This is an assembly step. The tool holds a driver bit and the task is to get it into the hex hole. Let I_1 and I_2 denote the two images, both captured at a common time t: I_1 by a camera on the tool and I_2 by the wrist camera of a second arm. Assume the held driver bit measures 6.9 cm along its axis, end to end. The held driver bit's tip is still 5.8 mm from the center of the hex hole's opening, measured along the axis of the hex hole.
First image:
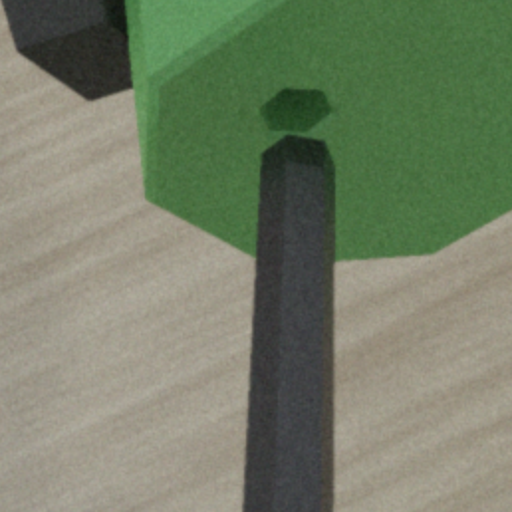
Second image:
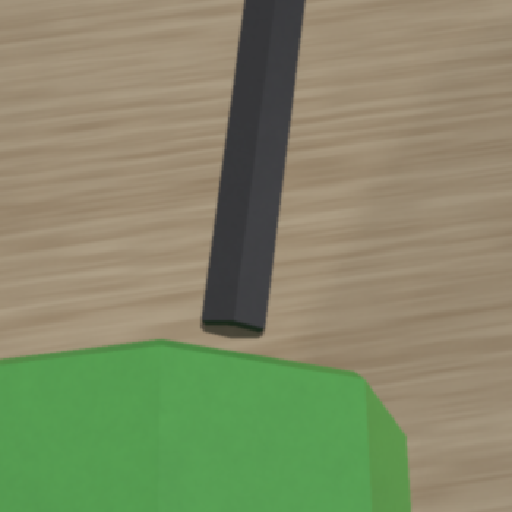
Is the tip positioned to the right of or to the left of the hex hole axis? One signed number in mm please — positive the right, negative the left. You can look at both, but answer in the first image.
-0.5
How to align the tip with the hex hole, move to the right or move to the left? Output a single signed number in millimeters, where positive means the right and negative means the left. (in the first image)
+0.5
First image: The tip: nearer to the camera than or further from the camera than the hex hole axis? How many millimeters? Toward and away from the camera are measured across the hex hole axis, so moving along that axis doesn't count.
nearer, 1.7 mm
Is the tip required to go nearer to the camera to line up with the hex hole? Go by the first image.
no
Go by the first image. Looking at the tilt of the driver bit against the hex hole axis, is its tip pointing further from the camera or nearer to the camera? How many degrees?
further, 8.3°
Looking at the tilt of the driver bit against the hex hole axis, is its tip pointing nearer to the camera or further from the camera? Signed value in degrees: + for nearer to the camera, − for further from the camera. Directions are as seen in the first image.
-8.3
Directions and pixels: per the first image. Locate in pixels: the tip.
(298, 156)
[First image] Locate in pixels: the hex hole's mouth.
(296, 114)
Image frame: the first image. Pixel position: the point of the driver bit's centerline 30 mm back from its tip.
(289, 461)
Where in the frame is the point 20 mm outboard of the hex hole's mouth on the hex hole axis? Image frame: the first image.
(332, 308)
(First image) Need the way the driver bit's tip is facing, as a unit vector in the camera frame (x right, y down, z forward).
[0.00, -0.71, 0.71]
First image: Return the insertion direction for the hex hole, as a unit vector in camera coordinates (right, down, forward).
[-0.16, -0.78, 0.60]
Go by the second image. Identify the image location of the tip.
(231, 332)
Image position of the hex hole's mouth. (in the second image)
(228, 402)
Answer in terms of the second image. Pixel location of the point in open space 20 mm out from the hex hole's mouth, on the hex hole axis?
(227, 197)
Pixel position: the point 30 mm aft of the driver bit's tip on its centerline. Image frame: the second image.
(272, 18)
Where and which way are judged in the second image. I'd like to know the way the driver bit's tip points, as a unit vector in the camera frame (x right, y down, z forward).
[-0.14, 0.97, -0.21]
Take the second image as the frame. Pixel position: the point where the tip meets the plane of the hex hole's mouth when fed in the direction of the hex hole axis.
(232, 396)
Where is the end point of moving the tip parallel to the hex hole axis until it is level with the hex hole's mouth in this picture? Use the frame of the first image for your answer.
(288, 103)
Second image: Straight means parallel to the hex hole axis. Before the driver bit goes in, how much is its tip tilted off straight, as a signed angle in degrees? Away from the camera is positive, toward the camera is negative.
+9.3°
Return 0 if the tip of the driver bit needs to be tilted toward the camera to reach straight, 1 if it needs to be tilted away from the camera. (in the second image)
0
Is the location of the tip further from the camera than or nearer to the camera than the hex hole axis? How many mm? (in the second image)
nearer, 1.7 mm
